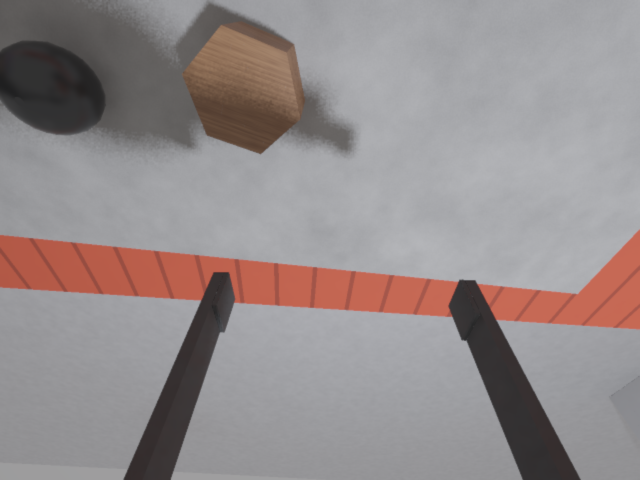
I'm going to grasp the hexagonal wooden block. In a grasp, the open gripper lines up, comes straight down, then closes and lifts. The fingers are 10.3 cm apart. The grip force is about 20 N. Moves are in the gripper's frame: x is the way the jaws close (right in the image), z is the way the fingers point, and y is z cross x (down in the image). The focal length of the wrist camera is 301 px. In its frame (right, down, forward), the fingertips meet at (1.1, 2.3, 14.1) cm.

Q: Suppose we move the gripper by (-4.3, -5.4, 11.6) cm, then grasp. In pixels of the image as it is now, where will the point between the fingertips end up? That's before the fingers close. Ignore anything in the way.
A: (276, 99)

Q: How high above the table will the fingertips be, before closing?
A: 1.9 cm

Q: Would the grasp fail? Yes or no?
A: No

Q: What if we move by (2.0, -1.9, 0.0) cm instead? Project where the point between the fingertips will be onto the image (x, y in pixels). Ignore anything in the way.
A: (392, 260)

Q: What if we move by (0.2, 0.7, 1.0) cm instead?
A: (345, 283)

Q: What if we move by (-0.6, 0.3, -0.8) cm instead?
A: (330, 306)

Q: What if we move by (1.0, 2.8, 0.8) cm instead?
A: (357, 313)
